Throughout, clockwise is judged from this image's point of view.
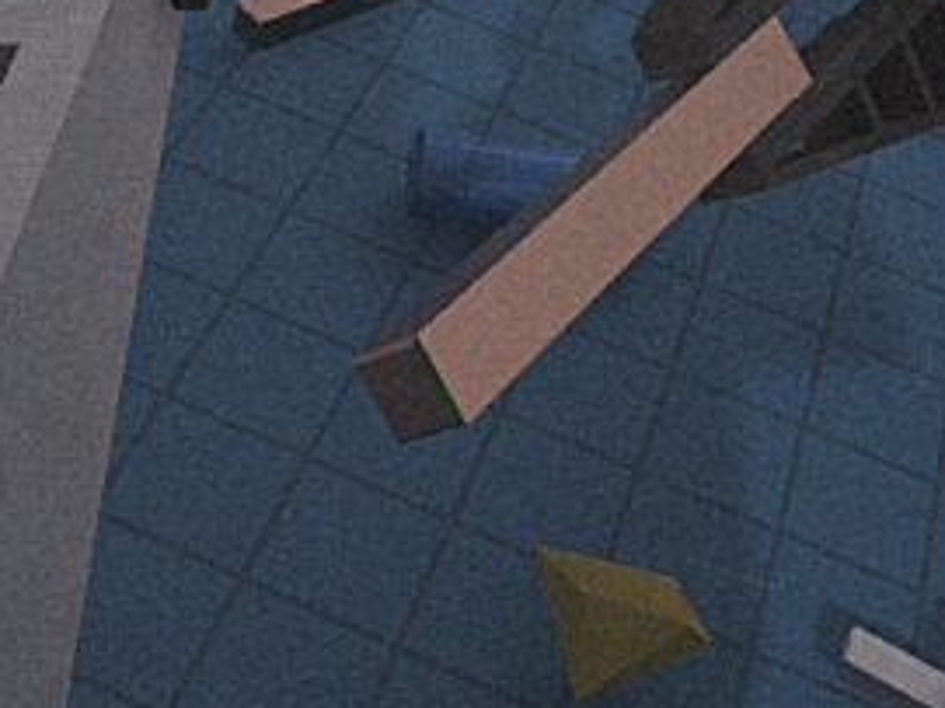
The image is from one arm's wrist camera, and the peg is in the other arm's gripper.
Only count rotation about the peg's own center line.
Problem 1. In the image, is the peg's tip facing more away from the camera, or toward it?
toward
